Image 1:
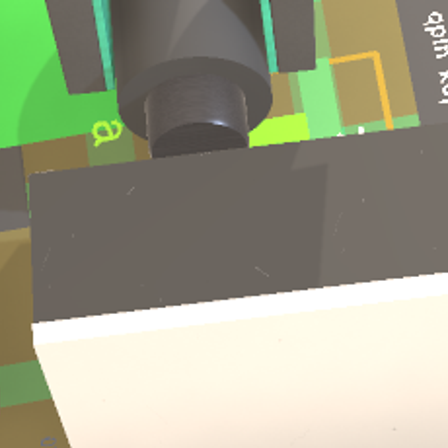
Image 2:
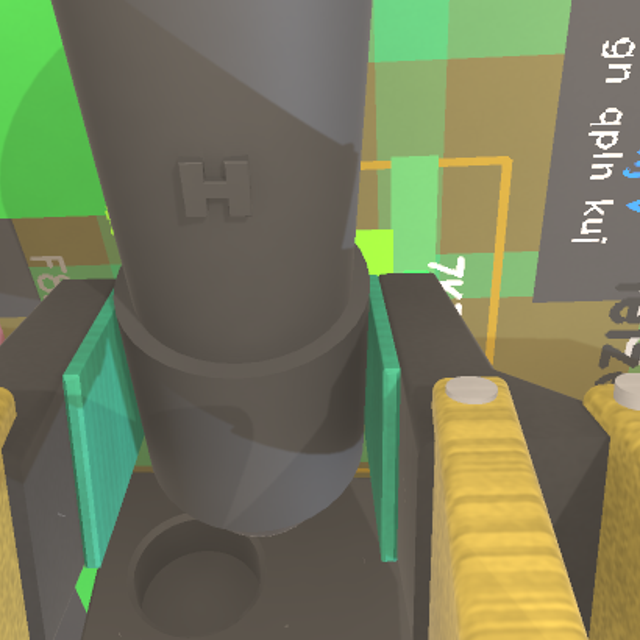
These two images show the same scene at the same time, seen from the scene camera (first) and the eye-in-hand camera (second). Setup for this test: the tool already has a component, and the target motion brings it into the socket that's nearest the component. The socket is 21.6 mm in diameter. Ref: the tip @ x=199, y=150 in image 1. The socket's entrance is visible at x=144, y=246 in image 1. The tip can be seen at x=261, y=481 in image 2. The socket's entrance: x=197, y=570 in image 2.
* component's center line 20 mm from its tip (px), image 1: x=192, y=68
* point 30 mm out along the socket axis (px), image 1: x=137, y=122
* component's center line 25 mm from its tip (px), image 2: x=251, y=375
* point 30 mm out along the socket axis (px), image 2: x=179, y=461
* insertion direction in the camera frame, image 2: [0.00, 0.76, 0.65]
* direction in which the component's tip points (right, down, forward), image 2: [0.01, 0.73, 0.68]
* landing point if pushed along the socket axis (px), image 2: x=266, y=561
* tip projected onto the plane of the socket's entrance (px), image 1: x=206, y=244

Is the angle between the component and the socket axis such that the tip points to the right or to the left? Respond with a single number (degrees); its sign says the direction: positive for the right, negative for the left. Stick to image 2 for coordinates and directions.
1

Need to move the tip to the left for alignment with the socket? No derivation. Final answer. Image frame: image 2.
yes

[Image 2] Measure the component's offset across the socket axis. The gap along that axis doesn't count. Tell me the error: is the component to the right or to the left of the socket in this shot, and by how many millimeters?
To the right, 11.8 millimeters

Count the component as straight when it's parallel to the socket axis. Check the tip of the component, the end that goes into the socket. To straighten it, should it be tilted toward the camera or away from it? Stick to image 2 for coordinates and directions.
Toward the camera

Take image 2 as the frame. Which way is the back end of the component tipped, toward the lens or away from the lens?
Toward the lens

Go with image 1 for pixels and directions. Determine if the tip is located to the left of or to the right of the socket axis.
right
